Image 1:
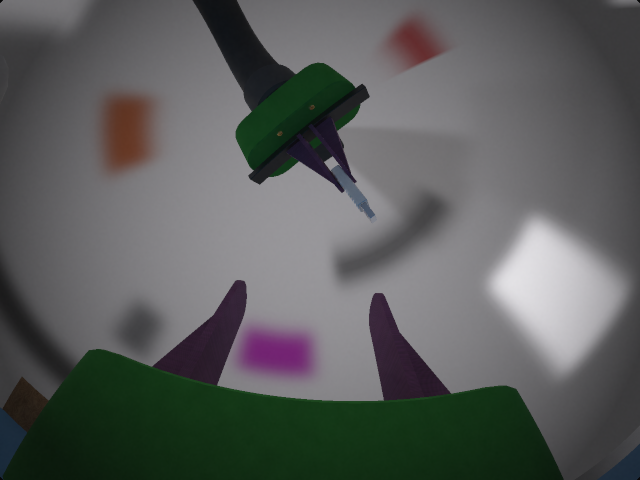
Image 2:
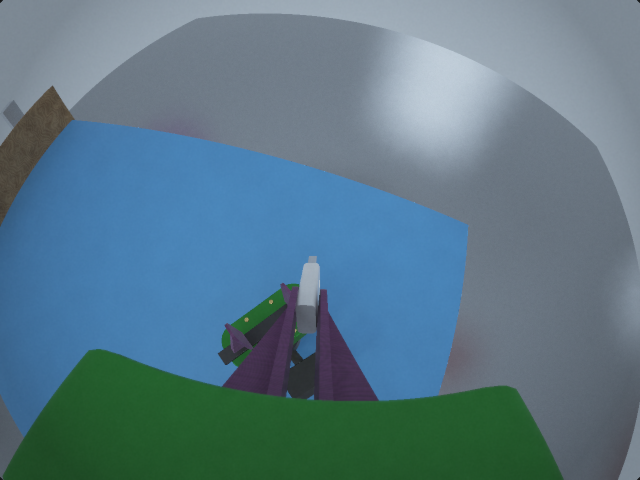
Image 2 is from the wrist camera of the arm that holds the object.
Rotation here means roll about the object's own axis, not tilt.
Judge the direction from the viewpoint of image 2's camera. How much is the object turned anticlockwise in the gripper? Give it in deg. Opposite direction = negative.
6.9
